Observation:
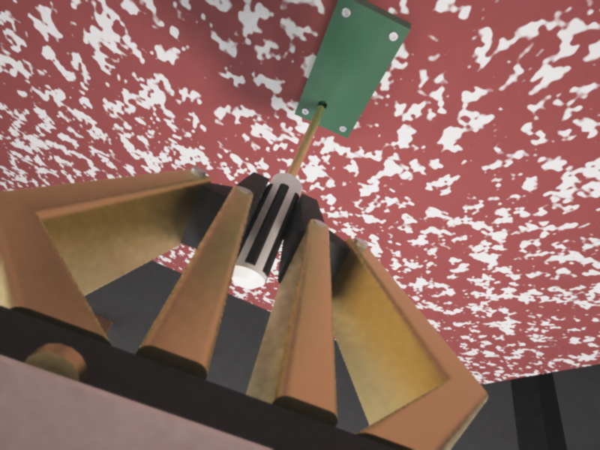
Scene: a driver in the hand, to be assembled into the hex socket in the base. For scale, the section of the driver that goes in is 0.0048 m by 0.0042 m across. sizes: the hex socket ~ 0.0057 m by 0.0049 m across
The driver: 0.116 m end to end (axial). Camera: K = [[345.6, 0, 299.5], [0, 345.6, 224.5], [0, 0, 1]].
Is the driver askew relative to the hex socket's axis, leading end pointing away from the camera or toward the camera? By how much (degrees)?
toward, 4°
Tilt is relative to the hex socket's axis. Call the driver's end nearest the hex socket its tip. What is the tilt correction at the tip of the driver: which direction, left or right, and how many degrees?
Left, 2°
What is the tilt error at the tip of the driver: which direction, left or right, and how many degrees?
Right, 2°
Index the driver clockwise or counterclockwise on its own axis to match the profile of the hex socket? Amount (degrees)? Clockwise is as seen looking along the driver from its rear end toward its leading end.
Unclear from this view: somewhere between 19° clockwise and 14° counterclockwise. A closer look or another angle would help.
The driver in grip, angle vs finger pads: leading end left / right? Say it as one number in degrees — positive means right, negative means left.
2
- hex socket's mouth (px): [322, 105]
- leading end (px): [321, 108]
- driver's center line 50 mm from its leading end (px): [294, 167]
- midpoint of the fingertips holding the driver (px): [277, 205]
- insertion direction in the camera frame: [0.25, -0.75, 0.61]
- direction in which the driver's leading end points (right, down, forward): [0.29, -0.77, 0.56]
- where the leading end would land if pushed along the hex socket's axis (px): [322, 106]
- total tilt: 4°
